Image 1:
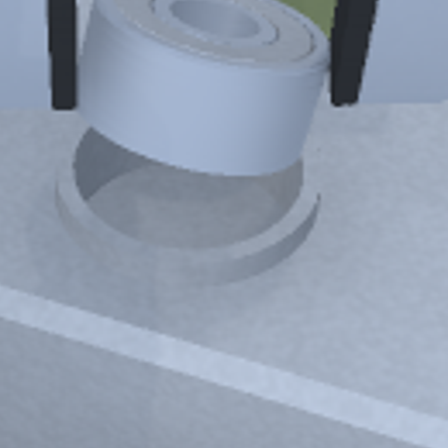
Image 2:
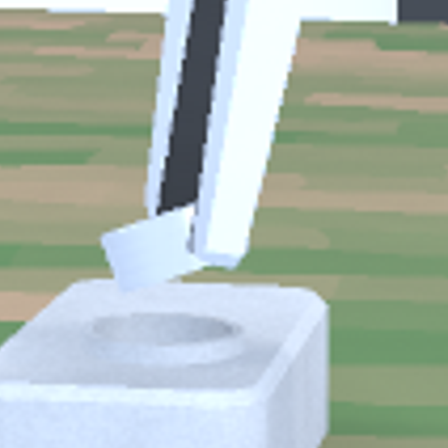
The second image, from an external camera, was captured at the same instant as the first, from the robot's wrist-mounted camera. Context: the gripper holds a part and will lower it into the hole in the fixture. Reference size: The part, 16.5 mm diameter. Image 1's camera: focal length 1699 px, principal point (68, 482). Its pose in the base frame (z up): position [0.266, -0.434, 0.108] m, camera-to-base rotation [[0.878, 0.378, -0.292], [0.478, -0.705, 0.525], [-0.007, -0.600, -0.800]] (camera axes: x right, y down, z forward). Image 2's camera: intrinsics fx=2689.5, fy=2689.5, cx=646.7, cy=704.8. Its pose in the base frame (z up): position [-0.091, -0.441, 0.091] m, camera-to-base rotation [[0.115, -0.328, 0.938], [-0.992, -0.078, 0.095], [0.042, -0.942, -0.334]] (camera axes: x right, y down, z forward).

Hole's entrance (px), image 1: (188, 166)
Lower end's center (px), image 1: (187, 118)
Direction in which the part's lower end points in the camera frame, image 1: [-0.21, 0.79, 0.57]
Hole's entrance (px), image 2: (162, 328)
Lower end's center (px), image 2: (185, 271)
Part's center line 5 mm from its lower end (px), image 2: (170, 232)
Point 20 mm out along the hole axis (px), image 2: (159, 164)
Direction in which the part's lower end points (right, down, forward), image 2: [0.31, 0.92, 0.23]
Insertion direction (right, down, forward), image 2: [-0.04, 0.94, 0.33]
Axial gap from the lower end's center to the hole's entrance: 7.0 mm
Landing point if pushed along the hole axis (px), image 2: (186, 328)
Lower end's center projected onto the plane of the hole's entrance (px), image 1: (182, 193)
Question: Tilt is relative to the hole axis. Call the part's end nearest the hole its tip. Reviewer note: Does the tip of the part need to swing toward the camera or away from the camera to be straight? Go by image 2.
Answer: The tip needs to swing 9° away from the camera.
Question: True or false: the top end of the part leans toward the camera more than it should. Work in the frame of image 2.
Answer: False
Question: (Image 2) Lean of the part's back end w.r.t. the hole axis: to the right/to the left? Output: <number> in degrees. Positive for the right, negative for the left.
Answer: -19
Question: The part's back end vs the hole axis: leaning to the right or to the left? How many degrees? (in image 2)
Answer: Left, 19 degrees
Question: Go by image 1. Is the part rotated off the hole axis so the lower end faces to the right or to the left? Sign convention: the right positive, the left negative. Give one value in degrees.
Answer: -11
